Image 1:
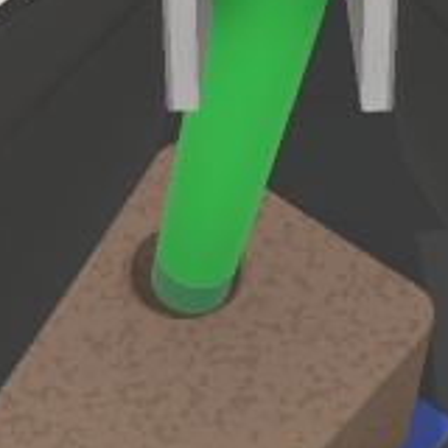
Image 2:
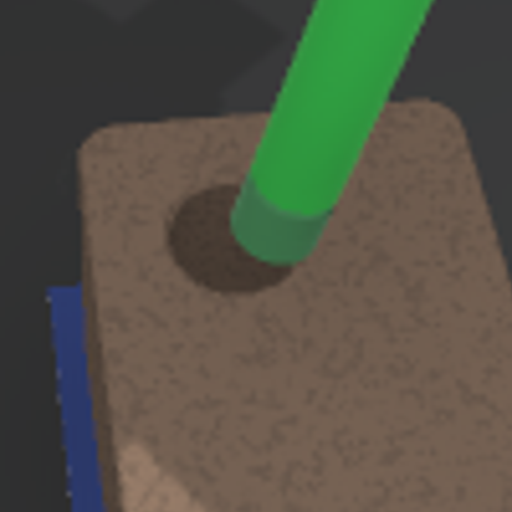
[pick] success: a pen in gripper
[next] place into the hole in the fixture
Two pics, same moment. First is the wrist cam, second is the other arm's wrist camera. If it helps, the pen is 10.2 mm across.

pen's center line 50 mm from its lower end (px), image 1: (250, 60)
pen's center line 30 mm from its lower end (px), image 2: (353, 47)
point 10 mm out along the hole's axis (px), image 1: (179, 226)
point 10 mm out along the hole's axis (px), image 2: (241, 182)
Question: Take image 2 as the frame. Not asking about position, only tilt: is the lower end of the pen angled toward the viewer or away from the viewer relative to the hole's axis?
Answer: toward
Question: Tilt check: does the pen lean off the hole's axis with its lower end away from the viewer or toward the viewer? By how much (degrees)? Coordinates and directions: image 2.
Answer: toward, 6.0°
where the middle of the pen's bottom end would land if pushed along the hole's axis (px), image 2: (269, 248)
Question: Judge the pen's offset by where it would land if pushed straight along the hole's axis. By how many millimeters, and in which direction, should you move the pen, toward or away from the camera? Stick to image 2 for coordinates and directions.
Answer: 1.5 mm away from the camera
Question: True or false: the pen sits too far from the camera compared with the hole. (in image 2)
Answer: False
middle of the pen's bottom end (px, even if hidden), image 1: (189, 281)
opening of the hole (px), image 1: (184, 266)
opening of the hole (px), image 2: (235, 233)
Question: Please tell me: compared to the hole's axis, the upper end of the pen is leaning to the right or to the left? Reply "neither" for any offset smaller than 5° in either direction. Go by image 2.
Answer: right
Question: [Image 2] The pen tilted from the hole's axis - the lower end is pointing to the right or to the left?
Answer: left
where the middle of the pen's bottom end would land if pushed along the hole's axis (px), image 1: (191, 293)
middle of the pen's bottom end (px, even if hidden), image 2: (271, 233)
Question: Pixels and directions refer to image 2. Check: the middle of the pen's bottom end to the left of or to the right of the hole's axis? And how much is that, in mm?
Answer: right, 4.1 mm
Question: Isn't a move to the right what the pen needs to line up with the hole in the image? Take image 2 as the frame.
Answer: No
